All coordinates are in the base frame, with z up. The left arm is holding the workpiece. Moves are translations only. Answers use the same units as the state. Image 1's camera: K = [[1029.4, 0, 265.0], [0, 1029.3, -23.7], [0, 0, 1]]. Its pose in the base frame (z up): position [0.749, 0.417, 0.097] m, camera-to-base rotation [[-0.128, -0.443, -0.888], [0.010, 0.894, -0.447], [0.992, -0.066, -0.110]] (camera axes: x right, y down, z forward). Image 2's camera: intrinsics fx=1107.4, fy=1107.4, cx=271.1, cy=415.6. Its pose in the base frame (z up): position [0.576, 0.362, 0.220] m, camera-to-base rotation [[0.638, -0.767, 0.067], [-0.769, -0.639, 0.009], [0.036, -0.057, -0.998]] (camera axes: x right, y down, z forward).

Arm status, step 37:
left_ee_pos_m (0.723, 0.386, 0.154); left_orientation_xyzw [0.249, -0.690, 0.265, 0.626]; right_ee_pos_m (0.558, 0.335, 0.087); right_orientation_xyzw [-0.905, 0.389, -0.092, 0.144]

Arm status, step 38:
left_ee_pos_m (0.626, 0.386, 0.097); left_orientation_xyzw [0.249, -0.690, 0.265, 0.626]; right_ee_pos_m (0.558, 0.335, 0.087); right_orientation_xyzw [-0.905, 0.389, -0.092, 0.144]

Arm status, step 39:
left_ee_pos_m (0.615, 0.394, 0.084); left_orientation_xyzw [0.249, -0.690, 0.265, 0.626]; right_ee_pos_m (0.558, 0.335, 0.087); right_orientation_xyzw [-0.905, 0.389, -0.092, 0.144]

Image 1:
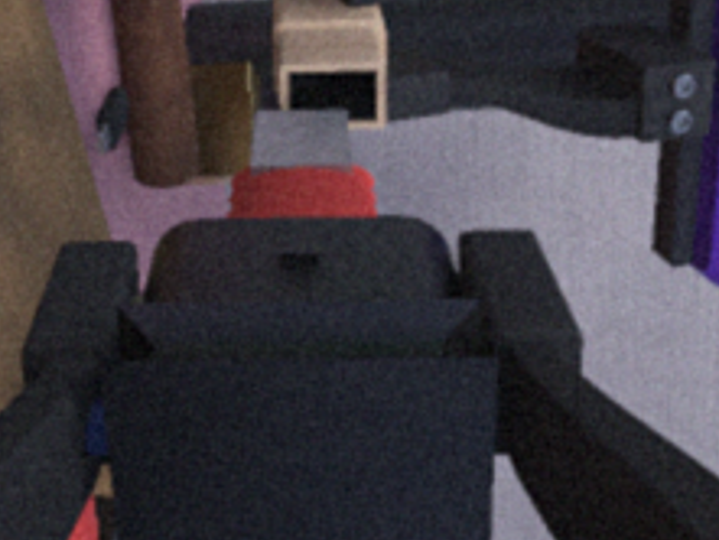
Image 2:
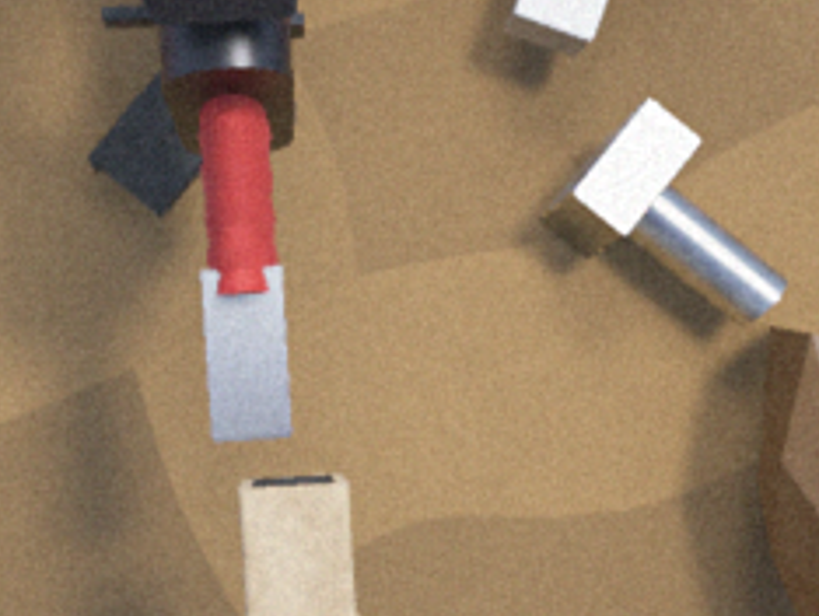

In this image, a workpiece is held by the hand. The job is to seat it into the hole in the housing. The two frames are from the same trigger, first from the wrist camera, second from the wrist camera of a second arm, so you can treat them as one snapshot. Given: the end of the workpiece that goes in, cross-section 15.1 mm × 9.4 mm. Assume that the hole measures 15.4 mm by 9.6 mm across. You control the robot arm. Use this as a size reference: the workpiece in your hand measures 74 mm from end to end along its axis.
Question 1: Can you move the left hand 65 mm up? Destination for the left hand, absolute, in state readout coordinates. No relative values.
(0.615, 0.394, 0.149)

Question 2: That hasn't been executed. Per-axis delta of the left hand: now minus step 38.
(-0.011, 0.008, -0.013)

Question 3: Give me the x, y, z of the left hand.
(0.615, 0.394, 0.084)

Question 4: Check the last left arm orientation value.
[0.249, -0.690, 0.265, 0.626]
